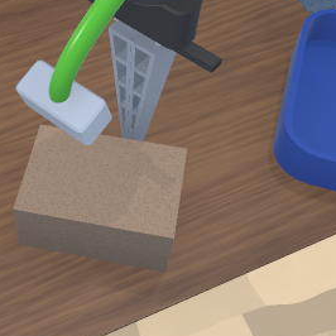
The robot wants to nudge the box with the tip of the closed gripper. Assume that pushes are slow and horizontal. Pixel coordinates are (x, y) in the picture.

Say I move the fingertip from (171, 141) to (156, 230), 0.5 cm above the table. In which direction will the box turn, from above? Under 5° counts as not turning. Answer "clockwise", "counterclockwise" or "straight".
clockwise
